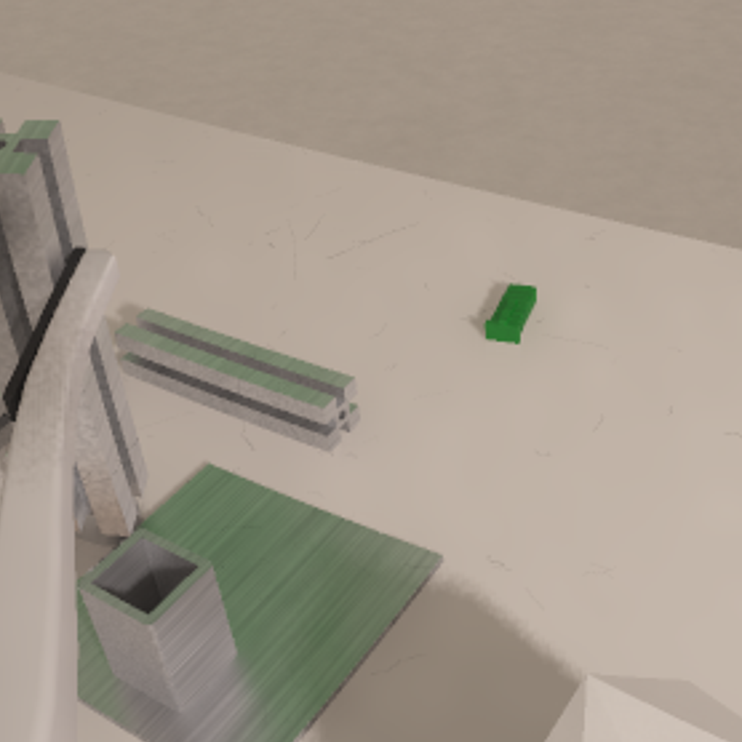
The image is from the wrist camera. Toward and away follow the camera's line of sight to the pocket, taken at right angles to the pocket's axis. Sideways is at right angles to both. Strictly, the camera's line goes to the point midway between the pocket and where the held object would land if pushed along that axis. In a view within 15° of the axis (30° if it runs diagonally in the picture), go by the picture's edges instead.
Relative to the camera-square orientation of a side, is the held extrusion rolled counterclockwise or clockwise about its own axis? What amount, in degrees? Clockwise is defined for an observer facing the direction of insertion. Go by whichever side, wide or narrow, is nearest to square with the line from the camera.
clockwise, 29.1°
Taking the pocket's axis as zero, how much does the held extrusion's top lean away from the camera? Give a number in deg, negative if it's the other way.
-6.6
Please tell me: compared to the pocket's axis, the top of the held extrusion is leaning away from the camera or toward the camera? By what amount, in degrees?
toward, 6.6°
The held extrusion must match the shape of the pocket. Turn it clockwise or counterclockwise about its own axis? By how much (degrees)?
clockwise, 27.8°
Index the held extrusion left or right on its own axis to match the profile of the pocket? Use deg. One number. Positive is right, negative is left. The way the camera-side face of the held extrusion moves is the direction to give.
-27.8
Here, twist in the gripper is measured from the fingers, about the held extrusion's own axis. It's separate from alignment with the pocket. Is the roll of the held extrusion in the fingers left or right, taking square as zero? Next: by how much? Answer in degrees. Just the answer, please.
0.0°
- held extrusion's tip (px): (101, 502)
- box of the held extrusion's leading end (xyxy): [52, 469, 148, 536]
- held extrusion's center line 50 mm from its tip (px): (33, 287)
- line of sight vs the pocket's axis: 45.7°
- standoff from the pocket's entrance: 23.1 mm
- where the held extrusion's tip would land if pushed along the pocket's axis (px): (129, 587)
